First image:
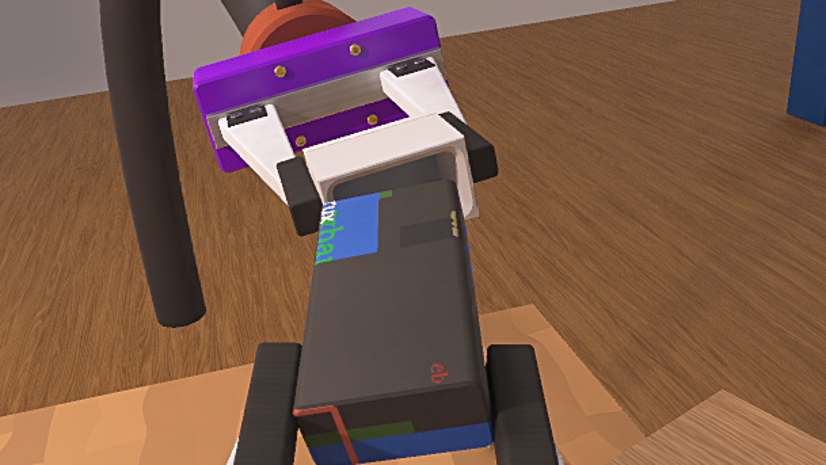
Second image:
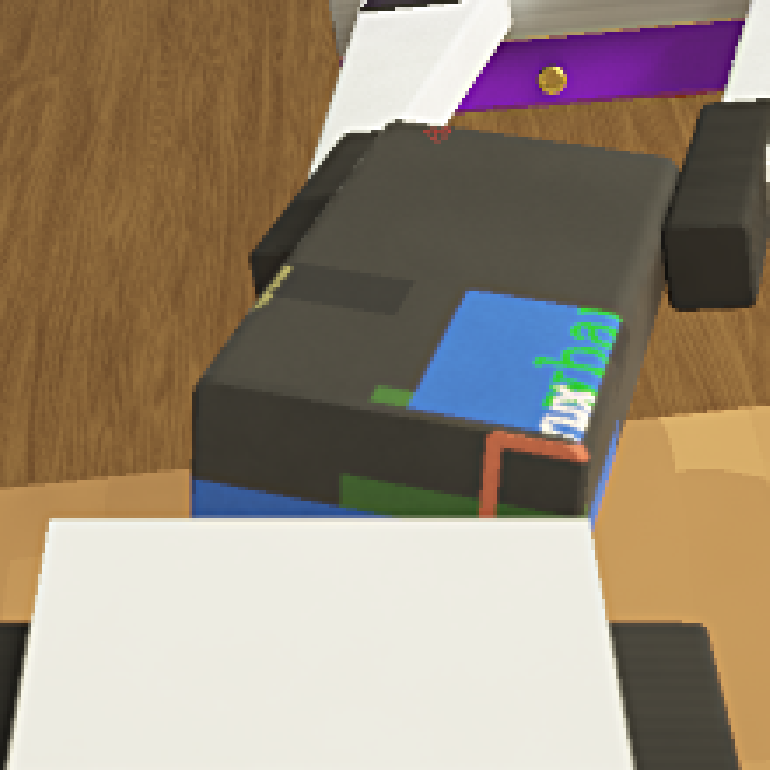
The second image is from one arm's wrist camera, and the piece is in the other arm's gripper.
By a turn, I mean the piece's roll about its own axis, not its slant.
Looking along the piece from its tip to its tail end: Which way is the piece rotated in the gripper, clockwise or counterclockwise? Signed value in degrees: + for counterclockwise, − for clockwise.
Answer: -13
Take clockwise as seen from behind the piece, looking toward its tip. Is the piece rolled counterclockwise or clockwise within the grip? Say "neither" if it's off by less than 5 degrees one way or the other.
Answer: Counterclockwise
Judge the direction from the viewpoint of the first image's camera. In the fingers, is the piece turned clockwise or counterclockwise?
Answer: Counterclockwise
